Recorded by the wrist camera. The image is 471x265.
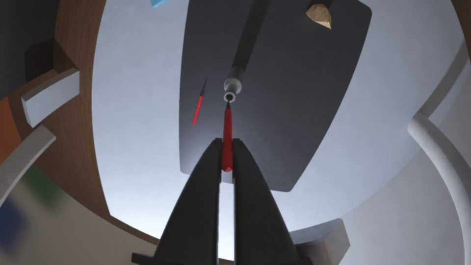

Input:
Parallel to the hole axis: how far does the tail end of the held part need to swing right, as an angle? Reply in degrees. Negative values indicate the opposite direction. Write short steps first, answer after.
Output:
Tip at [228, 99]
50 mm back along its center line: [227, 123]
If it were straight, that would be at [221, 123]
The difference has a component of 6.5 px right
At about 1.22 px/mm, that's 6.5 / 1.22 = 5.3 mm
Its tail end leans asin(5.3 / 50) = 6° that way, so its tip points left
Answer: -6

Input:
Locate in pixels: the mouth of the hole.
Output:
[229, 97]

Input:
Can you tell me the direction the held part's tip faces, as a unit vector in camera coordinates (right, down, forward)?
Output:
[-0.02, -0.57, 0.82]

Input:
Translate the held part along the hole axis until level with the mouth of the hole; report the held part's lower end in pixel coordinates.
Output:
[229, 95]
